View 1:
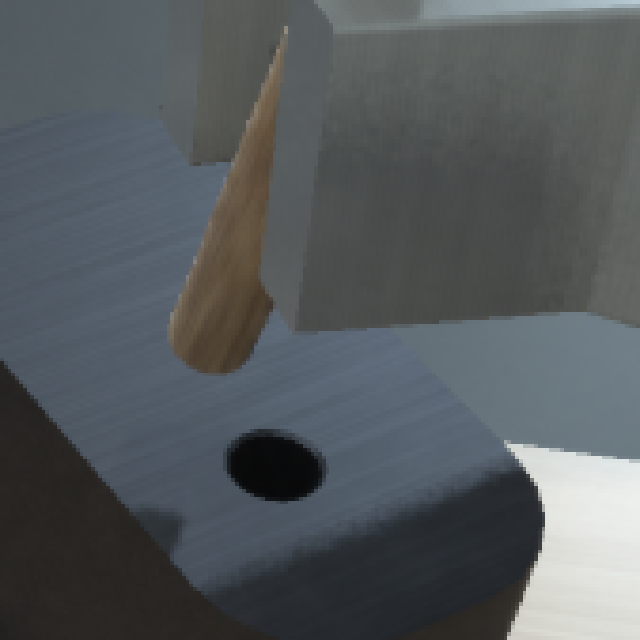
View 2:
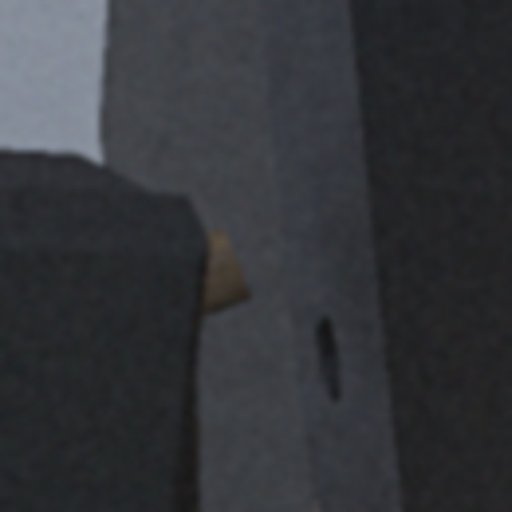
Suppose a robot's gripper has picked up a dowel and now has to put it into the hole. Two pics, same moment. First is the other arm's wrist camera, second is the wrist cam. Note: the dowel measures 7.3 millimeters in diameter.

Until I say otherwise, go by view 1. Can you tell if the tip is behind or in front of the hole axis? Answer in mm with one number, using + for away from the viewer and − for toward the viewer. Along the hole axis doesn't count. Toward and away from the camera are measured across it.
5.9
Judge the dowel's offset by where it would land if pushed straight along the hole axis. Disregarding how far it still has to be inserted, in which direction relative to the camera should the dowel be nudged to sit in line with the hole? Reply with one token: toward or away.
toward
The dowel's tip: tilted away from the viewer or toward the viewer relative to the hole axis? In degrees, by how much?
15° away
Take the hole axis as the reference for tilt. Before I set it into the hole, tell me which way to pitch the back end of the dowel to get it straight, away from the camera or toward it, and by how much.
Away from the camera by 15°
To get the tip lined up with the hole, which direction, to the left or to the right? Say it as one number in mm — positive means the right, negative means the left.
7.4
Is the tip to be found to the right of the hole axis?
No
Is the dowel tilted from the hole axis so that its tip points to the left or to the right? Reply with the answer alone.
Left
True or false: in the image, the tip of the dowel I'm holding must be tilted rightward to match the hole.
True
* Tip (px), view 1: (211, 336)
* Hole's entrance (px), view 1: (275, 464)
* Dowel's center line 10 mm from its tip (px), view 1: (241, 266)
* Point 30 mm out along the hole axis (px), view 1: (342, 163)
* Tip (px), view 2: (236, 263)
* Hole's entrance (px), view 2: (328, 358)
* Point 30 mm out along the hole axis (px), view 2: (6, 383)
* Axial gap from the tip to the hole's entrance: 7.3 mm
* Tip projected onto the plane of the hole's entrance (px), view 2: (313, 257)
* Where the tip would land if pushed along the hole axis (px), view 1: (199, 402)
